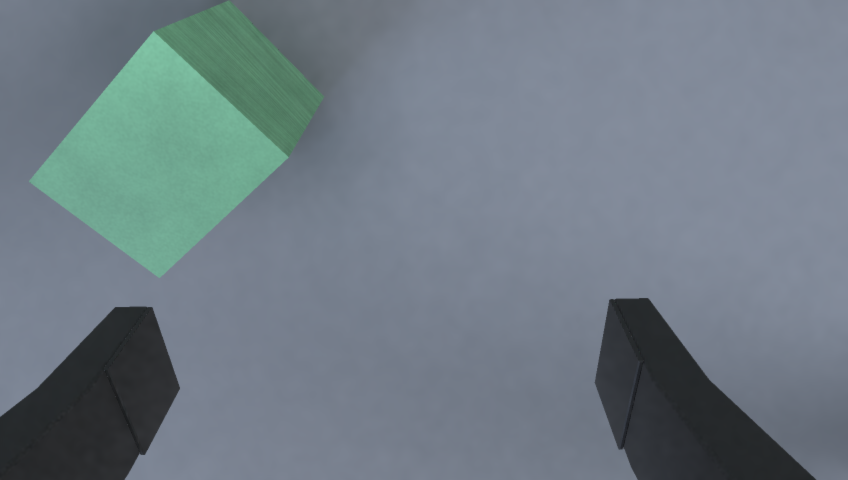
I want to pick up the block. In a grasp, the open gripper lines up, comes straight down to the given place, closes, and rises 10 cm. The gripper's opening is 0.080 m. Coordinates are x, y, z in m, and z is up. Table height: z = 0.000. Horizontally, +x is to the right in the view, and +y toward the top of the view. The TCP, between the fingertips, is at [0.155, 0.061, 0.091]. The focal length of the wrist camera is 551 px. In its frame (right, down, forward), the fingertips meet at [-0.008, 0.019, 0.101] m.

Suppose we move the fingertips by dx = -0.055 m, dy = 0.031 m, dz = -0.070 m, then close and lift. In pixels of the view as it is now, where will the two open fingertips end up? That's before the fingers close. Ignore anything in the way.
[42, 83] and [339, 76]

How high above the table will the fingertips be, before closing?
0.021 m

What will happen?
It slips out as the fingers close.
